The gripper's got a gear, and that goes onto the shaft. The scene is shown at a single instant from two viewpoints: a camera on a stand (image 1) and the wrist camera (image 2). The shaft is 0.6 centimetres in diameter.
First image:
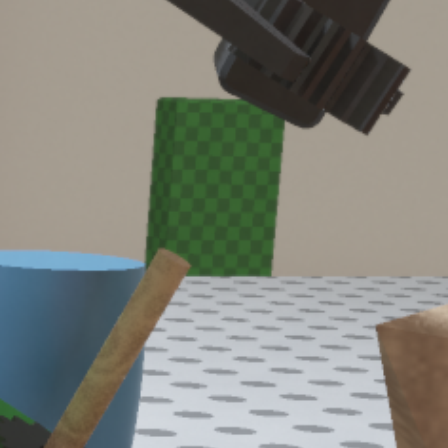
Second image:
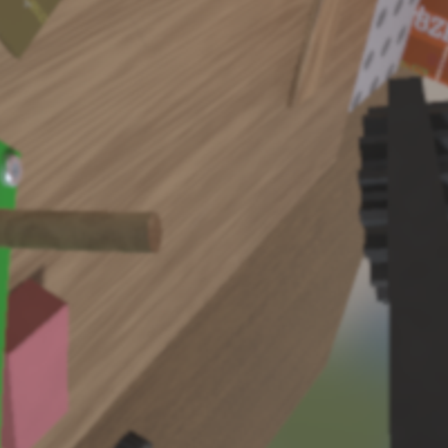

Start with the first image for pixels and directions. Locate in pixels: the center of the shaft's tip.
(174, 257)
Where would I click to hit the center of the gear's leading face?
(297, 92)
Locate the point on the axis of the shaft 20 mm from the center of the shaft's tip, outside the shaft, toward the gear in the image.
(237, 151)
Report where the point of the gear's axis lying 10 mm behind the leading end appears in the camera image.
(333, 37)
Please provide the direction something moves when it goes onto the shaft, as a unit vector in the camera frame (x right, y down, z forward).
[-0.44, 0.81, 0.39]
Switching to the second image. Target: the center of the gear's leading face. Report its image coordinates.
(376, 205)
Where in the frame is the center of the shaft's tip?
(155, 232)
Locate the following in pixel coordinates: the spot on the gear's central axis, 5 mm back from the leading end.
(414, 202)
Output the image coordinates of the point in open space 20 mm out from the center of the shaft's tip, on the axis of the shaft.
(291, 233)
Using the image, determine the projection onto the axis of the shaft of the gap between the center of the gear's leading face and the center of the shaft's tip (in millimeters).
32.3
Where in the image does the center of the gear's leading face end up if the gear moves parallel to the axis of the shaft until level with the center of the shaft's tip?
(147, 206)
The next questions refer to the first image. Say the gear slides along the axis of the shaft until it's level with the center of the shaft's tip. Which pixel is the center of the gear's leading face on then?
(195, 265)
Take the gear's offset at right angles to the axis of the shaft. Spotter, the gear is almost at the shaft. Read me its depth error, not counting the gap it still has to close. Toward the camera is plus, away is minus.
-3.2 mm
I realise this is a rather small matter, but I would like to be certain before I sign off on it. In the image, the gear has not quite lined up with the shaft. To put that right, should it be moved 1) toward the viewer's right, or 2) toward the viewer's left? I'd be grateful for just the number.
2
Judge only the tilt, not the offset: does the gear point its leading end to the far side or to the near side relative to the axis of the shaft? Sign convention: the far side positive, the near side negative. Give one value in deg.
-5
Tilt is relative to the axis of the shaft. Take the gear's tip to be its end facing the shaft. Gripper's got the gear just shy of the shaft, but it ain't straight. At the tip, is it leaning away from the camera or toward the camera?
Toward
